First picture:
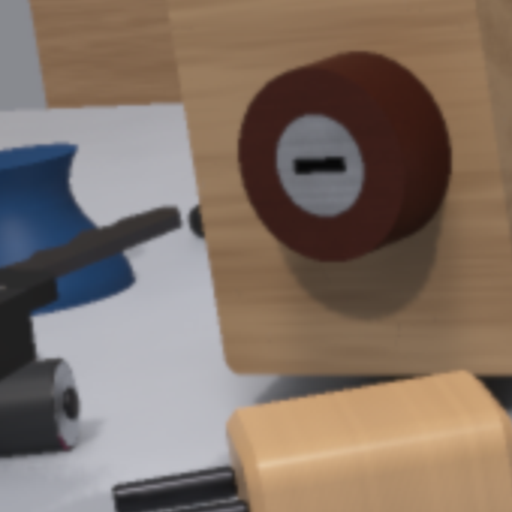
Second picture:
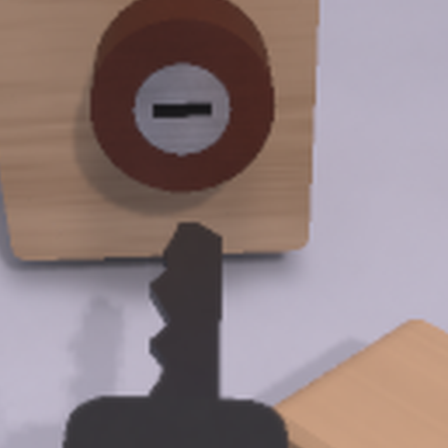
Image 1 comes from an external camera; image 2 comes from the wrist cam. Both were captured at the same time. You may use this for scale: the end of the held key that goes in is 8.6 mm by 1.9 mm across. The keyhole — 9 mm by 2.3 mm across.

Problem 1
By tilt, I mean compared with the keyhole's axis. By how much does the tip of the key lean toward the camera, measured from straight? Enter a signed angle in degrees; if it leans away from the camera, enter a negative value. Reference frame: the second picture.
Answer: 2°

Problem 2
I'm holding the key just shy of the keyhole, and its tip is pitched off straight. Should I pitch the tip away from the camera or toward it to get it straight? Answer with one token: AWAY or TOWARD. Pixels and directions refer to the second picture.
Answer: AWAY

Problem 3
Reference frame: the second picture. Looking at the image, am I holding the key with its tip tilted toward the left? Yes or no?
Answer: No

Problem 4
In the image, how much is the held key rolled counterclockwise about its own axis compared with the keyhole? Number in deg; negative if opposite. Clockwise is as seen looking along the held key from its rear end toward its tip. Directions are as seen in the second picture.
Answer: -3

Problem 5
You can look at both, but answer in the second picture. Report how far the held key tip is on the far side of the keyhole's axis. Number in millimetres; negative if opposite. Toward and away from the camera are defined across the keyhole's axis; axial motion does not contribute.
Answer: -1

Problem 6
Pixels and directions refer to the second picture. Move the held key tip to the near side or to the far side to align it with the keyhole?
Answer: far side

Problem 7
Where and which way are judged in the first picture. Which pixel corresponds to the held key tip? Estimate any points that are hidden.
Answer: (170, 213)

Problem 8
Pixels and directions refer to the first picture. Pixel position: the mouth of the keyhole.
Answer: (319, 165)

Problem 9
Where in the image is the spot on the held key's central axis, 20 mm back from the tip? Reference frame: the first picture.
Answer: (74, 252)

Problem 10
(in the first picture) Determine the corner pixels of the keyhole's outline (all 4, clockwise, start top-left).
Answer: (292, 158), (344, 156), (347, 172), (295, 174)

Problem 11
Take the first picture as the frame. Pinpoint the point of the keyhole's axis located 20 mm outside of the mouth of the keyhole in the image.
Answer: (238, 196)

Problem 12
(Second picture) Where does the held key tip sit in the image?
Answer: (188, 229)

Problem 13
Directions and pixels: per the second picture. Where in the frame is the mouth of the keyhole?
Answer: (182, 110)

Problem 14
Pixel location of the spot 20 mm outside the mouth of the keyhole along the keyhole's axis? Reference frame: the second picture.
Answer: (183, 174)

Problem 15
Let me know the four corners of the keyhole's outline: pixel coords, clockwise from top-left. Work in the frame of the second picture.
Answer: (152, 104), (211, 102), (211, 116), (153, 118)

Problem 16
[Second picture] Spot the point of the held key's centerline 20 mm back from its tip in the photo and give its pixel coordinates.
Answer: (183, 327)

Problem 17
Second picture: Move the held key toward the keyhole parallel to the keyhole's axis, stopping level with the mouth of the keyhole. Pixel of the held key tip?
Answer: (186, 103)

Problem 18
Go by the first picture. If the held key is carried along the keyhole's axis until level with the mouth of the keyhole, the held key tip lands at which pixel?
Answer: (322, 157)
